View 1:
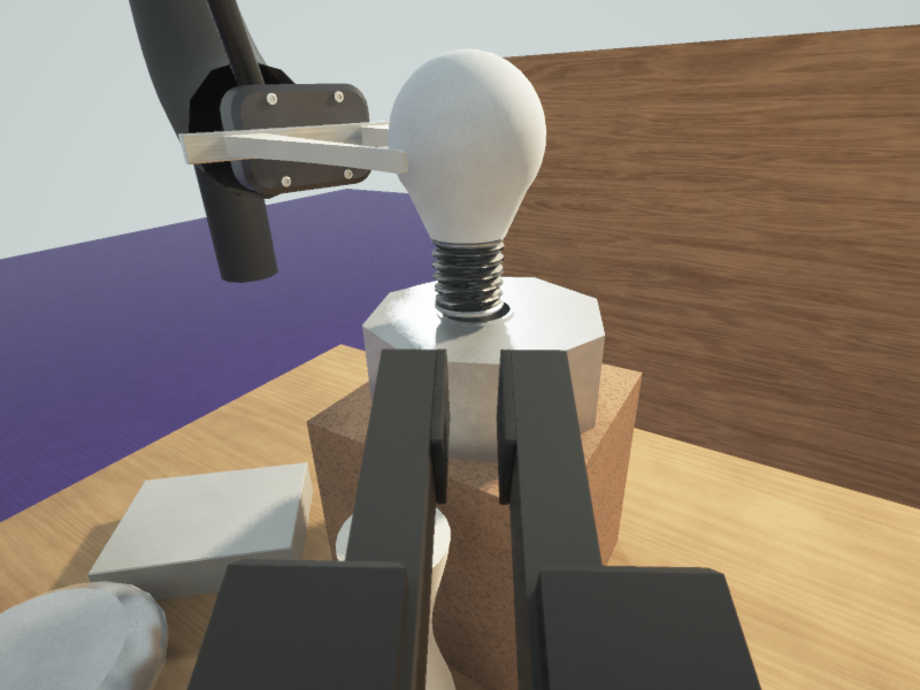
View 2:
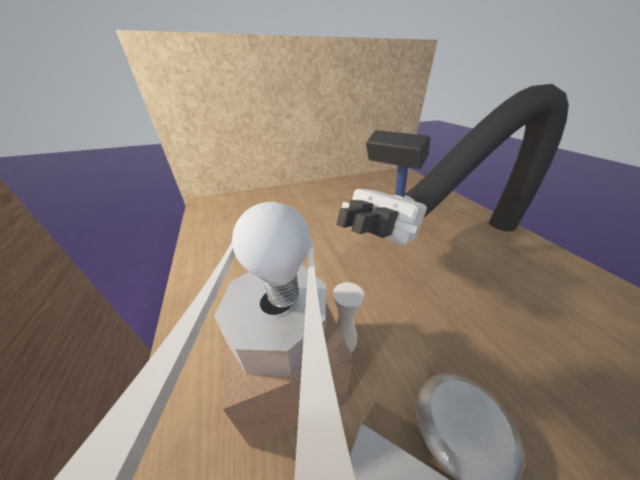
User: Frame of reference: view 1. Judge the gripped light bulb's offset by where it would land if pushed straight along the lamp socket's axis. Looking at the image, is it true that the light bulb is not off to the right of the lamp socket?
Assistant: Yes

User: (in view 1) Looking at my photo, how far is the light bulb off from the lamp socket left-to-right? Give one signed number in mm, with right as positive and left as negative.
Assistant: -2 mm

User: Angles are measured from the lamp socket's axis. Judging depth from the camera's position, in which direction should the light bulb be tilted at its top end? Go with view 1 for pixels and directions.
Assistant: Toward the camera's position

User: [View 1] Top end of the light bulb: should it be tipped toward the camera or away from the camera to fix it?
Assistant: toward

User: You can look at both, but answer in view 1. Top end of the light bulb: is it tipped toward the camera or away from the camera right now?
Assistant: away

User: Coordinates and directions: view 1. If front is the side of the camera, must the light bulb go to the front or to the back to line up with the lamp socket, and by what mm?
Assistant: To the back, 7 mm.

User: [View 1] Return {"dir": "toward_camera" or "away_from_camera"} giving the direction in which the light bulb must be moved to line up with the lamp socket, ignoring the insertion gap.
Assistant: {"dir": "away_from_camera"}
